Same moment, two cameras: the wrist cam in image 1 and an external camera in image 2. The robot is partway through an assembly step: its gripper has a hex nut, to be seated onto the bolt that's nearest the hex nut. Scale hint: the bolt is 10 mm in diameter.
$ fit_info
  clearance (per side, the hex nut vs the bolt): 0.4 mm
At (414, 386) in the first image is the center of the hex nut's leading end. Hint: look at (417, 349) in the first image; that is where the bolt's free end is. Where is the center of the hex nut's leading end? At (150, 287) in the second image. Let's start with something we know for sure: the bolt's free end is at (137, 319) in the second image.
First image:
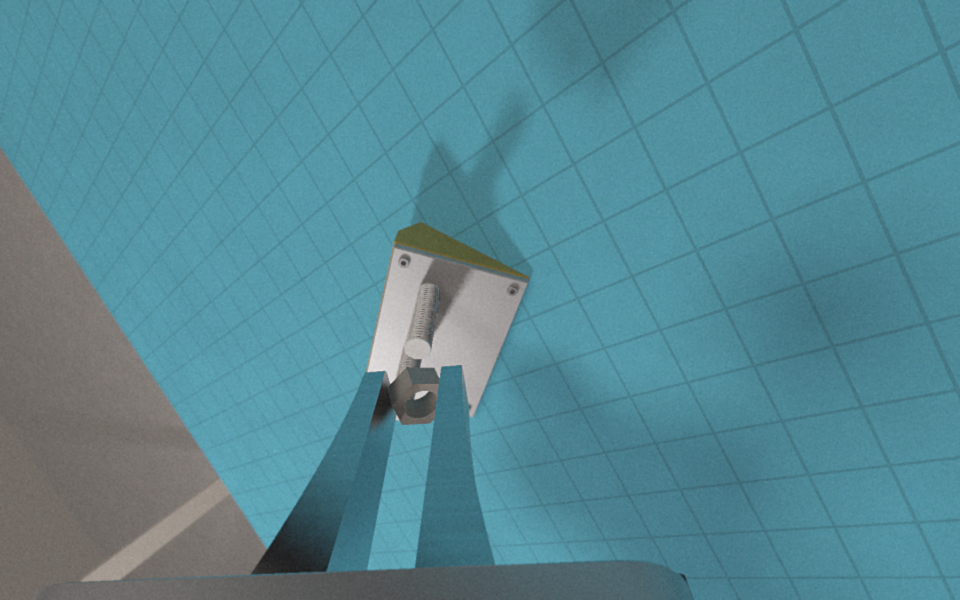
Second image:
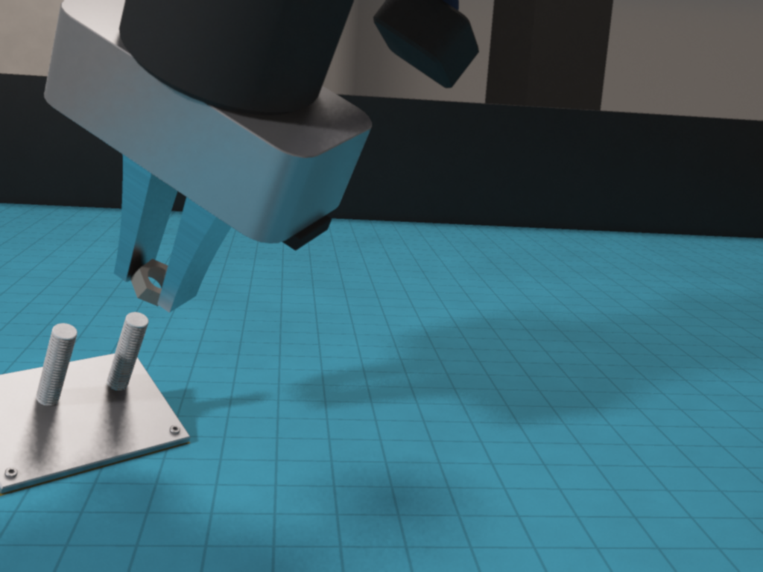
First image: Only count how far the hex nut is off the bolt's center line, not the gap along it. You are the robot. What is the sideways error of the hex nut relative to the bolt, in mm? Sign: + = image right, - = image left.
+1 mm

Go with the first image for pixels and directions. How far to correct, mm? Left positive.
1 mm

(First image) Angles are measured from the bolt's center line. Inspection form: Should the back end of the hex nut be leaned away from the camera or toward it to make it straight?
The back end should be leaned 5° away from the camera.

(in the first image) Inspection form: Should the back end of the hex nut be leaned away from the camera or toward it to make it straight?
The back end should be leaned 5° away from the camera.
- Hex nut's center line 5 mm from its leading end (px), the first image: (418, 397)
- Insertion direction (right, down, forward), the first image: [0.02, -0.53, 0.85]
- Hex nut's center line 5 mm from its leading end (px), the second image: (155, 281)
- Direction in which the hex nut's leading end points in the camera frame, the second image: [-0.63, 0.51, 0.59]
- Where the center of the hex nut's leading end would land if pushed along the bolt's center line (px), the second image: (139, 321)
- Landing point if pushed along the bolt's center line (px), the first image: (421, 349)

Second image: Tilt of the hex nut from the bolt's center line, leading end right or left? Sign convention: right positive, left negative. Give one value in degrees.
-17

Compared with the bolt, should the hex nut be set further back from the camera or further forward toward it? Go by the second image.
Further back
